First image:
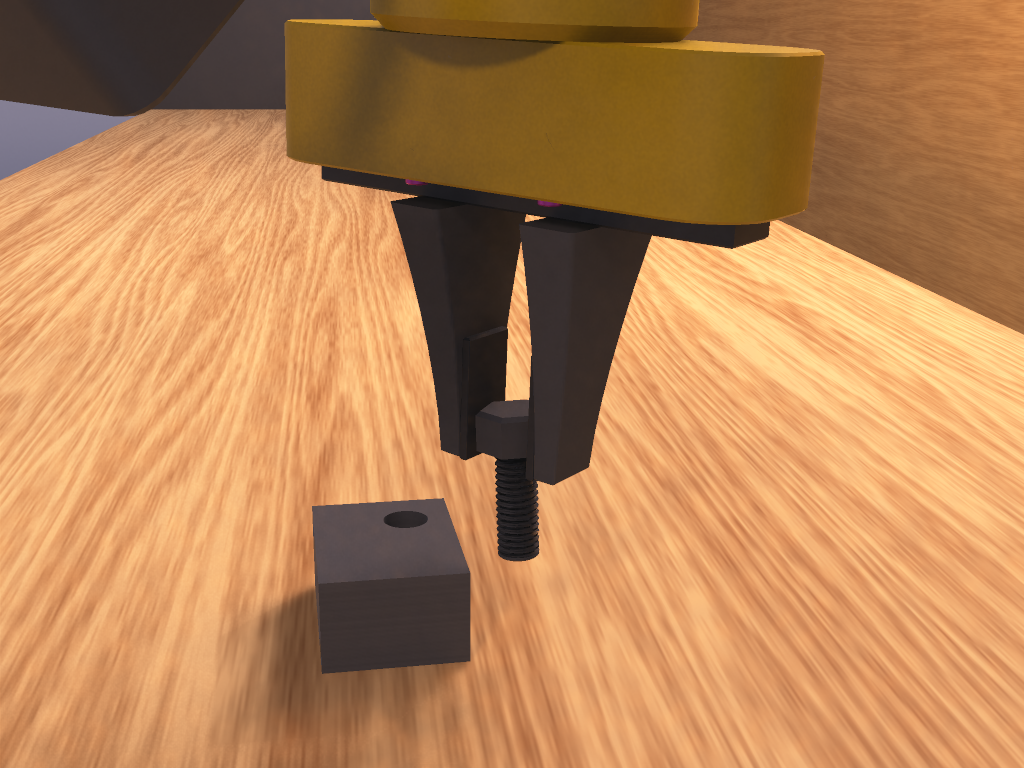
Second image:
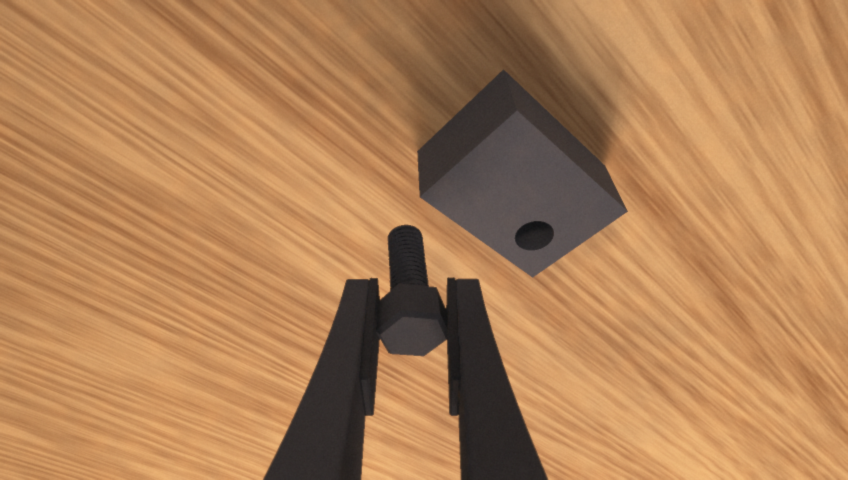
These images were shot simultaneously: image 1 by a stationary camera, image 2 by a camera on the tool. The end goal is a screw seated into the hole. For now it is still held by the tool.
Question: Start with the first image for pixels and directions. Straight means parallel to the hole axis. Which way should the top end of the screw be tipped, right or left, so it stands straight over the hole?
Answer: It should be tipped right.

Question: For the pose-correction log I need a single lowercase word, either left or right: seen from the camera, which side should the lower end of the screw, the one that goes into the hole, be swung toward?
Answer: left

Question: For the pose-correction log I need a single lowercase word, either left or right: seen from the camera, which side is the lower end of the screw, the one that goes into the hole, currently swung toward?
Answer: right

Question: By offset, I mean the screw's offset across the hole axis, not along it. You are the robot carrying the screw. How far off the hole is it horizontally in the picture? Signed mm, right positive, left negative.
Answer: +27.2 mm

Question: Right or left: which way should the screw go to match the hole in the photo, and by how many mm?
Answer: Left, 27.2 mm

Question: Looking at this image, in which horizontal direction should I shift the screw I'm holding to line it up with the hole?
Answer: To the left.

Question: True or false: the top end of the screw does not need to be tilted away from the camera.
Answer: True

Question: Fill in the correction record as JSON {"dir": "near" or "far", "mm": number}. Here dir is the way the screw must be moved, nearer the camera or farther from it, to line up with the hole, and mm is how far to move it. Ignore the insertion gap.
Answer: {"dir": "far", "mm": 24.7}

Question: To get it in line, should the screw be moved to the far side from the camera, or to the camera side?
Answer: To the far side from the camera, 24.7 mm.
